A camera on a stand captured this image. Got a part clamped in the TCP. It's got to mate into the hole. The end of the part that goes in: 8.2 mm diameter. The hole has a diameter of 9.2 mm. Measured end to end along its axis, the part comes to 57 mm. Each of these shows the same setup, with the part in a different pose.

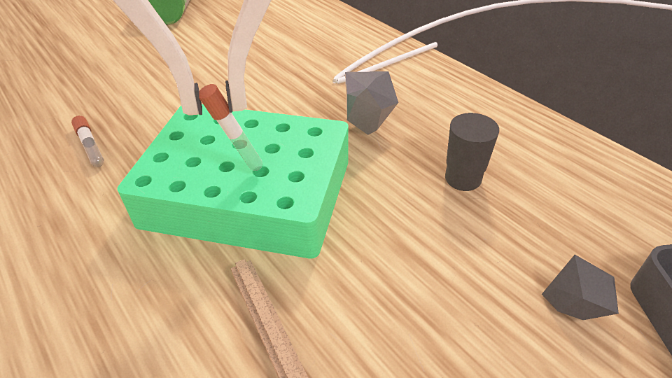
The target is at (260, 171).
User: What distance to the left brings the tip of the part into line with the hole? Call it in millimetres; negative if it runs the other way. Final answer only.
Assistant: -1.2
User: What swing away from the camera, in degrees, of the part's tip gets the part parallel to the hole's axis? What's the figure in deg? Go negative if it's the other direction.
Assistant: -1
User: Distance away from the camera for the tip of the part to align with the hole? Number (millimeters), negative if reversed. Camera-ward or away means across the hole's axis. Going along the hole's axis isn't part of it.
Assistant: 1.2
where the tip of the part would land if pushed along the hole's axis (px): (259, 173)
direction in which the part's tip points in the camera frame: [0.31, 0.61, 0.72]

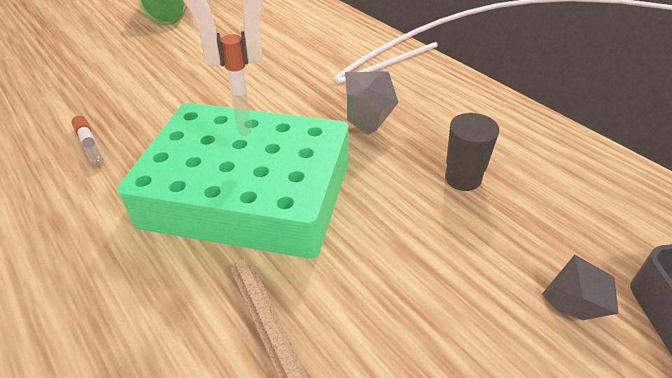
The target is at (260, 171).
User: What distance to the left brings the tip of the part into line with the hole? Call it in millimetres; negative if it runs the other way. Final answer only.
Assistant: -5.0
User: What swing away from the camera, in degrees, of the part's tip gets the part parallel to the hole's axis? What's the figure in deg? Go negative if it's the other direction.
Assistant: 0
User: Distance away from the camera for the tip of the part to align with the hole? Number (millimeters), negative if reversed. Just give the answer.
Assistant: -12.5
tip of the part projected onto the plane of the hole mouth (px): (249, 158)
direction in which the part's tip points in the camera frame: [-0.01, 0.72, 0.70]

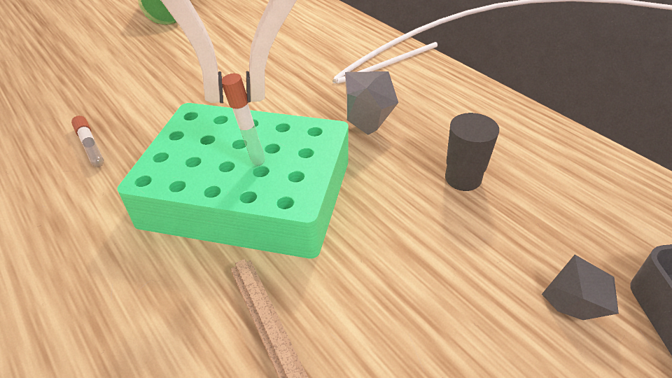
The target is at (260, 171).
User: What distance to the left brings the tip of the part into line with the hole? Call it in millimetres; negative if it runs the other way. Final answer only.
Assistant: 0.0
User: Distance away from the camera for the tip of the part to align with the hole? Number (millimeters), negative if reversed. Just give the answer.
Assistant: -5.0
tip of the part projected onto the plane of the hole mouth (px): (259, 165)
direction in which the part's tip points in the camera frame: [0.14, 0.69, 0.71]
